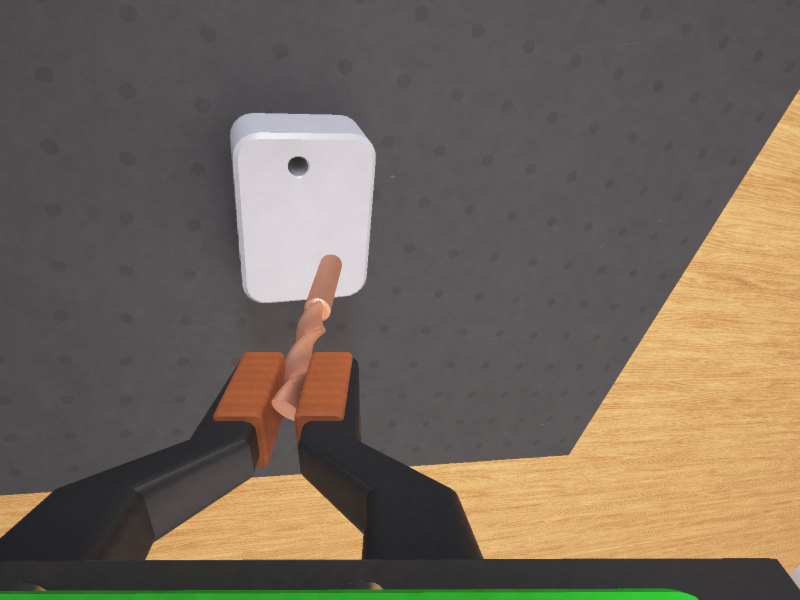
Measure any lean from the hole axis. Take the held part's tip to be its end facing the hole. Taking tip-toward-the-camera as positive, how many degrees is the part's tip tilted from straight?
-14 degrees
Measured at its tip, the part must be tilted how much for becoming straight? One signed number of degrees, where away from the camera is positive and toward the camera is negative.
-14°
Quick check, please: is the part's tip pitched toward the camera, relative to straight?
No
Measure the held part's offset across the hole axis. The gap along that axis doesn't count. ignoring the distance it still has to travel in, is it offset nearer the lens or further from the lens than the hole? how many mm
further from the lens, 15.9 mm
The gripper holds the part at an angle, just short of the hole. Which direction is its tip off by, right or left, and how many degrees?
Right, 14 degrees
